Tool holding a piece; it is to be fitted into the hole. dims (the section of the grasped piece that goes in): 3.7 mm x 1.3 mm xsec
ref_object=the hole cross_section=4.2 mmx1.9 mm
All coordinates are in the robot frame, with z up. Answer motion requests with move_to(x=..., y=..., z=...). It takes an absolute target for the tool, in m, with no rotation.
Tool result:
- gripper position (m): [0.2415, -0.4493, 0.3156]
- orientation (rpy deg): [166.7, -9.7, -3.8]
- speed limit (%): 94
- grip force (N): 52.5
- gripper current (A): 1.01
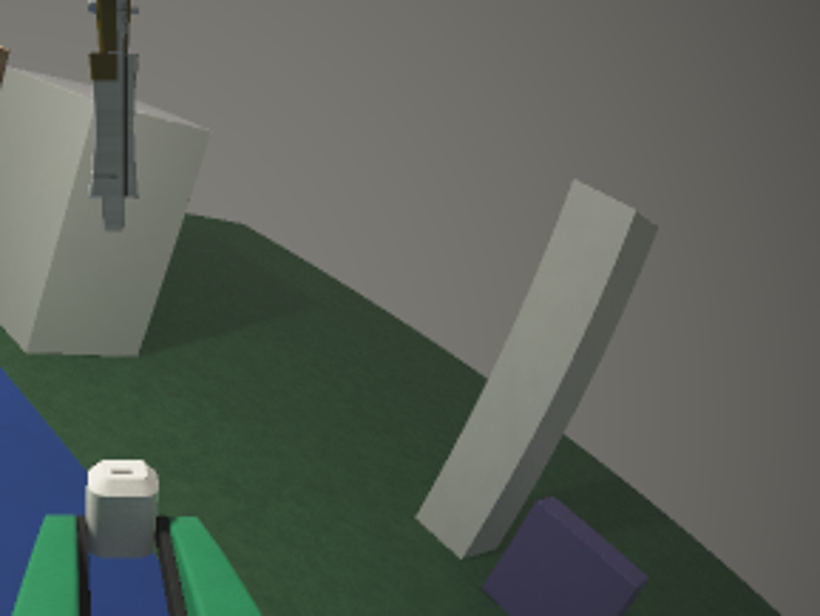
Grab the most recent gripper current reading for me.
1.01 A
